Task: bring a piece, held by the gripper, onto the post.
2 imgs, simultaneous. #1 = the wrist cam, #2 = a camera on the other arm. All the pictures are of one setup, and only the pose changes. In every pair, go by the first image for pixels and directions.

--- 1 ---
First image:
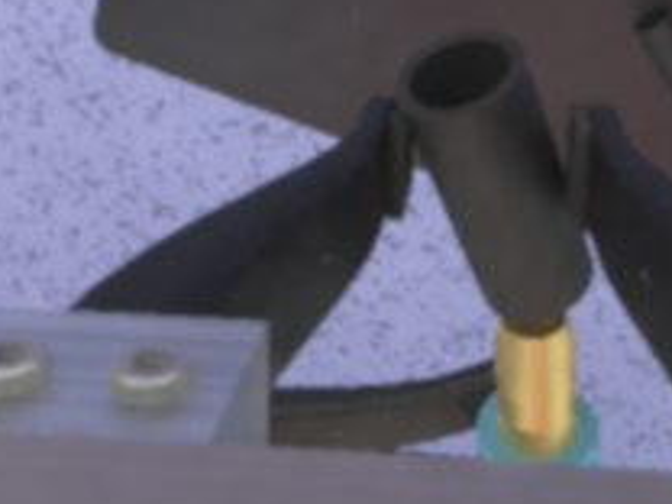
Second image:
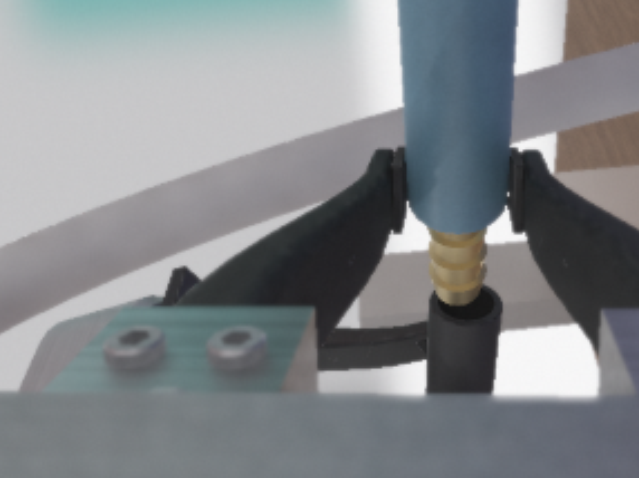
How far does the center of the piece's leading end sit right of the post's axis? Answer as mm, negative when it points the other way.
0.7
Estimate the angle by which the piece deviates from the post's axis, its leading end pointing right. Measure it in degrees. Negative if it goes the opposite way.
13
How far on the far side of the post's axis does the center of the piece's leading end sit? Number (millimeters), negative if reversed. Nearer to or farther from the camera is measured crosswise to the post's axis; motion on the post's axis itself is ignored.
1.9

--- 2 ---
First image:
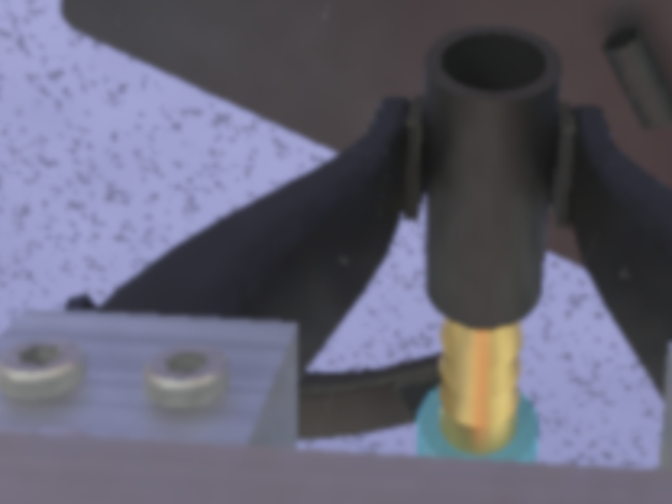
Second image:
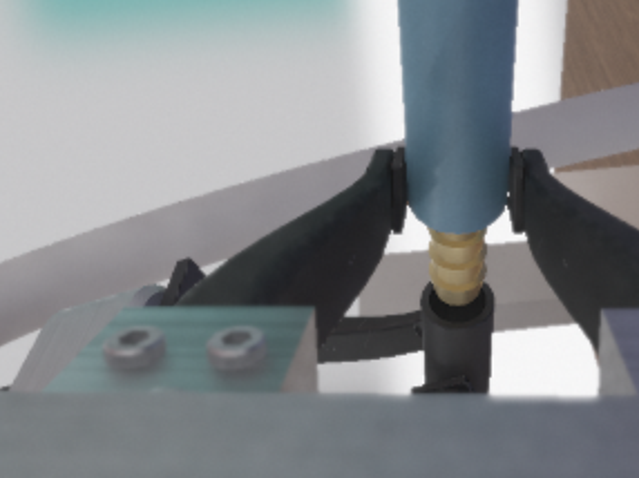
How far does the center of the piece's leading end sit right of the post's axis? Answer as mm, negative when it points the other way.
0.0
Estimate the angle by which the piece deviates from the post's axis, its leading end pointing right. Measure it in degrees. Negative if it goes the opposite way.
0
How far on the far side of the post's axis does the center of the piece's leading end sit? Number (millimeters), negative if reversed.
0.0
